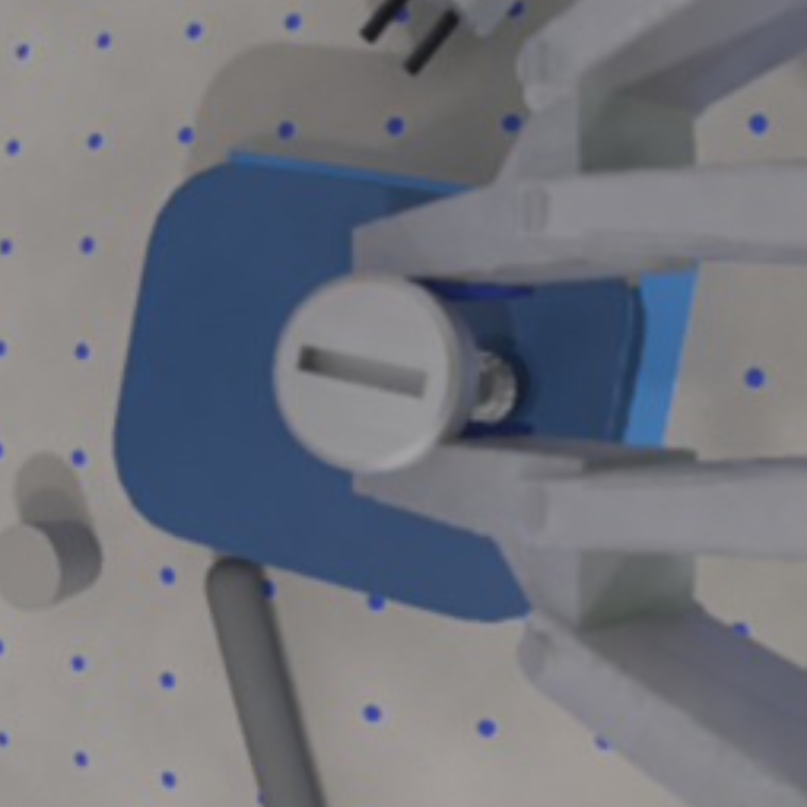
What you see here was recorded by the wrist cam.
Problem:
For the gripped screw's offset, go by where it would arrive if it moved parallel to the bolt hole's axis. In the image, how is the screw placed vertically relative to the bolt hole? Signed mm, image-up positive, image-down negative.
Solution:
-1 mm
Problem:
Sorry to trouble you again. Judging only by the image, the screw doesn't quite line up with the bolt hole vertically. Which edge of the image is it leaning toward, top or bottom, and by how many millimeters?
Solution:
Bottom, 1 mm
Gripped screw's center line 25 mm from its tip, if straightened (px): (441, 389)
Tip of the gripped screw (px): (481, 388)
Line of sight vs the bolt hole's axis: 12.5°
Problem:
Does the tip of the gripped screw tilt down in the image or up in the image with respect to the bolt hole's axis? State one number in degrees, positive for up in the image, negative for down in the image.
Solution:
-2.3
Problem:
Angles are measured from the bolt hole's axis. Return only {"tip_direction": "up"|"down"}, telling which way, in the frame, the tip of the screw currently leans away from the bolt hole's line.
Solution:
{"tip_direction": "down"}
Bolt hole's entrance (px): (492, 381)
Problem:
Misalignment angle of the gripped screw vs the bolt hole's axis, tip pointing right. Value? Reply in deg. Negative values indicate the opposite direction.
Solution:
+0.7
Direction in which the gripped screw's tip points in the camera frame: [0.29, 0.06, 0.95]
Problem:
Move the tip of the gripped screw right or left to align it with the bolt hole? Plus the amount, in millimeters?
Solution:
0 mm
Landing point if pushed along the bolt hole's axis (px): (490, 387)
